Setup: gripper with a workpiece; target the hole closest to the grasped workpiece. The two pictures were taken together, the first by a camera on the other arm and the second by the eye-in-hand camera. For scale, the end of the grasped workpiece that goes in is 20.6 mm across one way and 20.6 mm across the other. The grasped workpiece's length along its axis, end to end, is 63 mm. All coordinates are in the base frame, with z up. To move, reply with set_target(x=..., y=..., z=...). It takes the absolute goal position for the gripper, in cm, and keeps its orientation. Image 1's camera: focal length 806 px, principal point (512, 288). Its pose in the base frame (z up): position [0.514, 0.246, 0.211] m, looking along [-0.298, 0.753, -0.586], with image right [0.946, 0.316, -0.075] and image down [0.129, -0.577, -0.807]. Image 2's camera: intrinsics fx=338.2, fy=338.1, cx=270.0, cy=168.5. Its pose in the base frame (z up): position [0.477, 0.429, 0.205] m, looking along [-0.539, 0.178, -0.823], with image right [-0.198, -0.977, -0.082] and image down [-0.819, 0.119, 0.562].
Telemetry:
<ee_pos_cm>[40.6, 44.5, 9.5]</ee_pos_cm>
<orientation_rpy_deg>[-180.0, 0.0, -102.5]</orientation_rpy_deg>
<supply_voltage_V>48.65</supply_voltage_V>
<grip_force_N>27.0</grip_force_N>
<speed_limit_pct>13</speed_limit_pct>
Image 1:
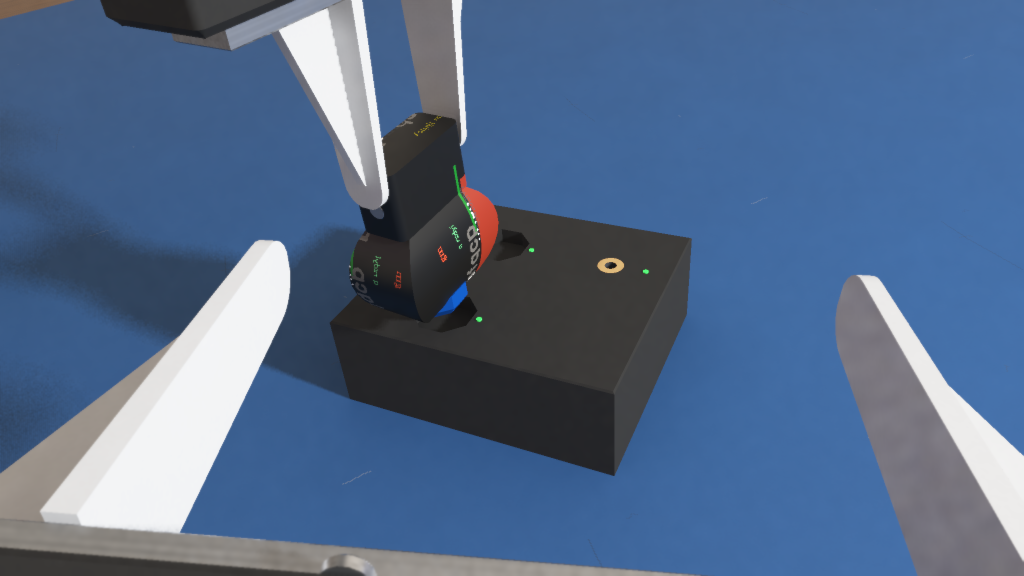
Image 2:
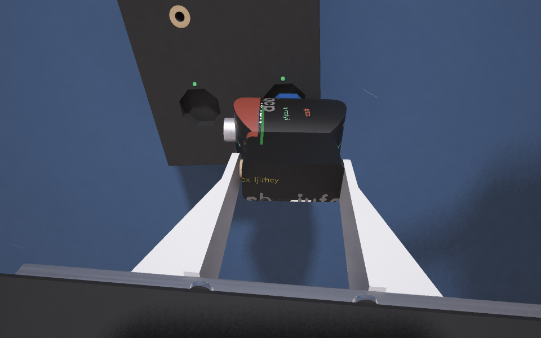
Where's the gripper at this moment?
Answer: [40.6, 44.5, 9.5]
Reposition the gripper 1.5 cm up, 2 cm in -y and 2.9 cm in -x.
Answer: set_target(x=37.7, y=42.5, z=11.0)
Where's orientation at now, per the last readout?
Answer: [-180.0, 0.0, -102.5]
